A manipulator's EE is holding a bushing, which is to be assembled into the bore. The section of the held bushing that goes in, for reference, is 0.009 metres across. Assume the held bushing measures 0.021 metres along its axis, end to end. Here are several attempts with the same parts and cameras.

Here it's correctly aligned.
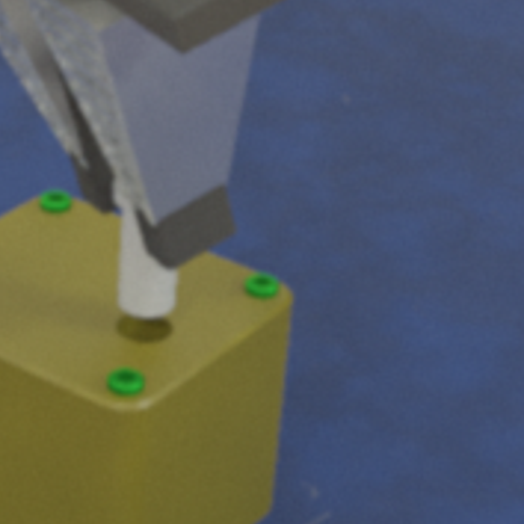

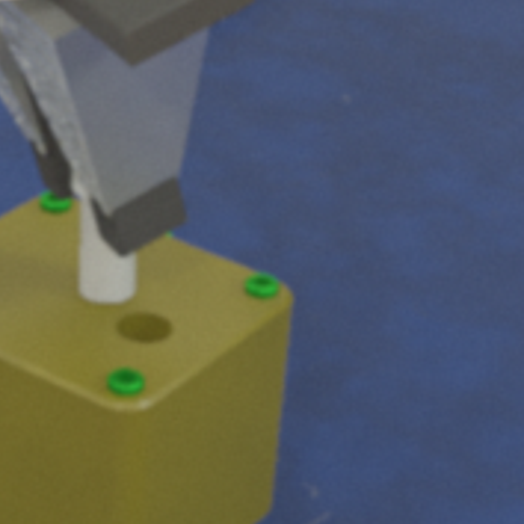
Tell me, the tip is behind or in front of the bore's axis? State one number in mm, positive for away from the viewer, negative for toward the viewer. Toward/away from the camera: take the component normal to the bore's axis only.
+10.6
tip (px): [107, 289]

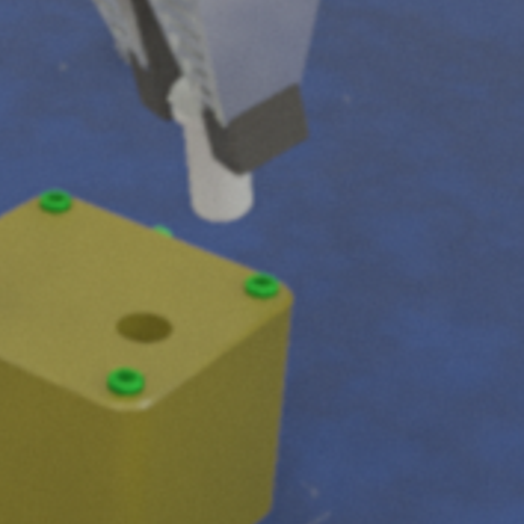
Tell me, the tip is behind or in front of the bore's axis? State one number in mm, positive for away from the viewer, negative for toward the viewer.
-5.6
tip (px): [222, 200]

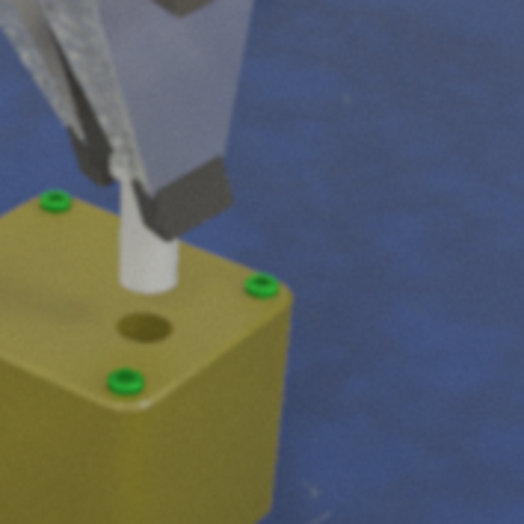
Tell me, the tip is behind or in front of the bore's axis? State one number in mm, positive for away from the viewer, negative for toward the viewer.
+0.1
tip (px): [148, 279]

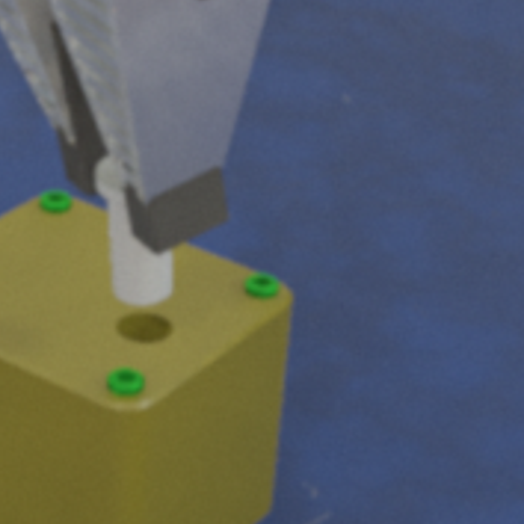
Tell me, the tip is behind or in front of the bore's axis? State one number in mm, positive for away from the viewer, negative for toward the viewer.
-11.5
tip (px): [142, 287]
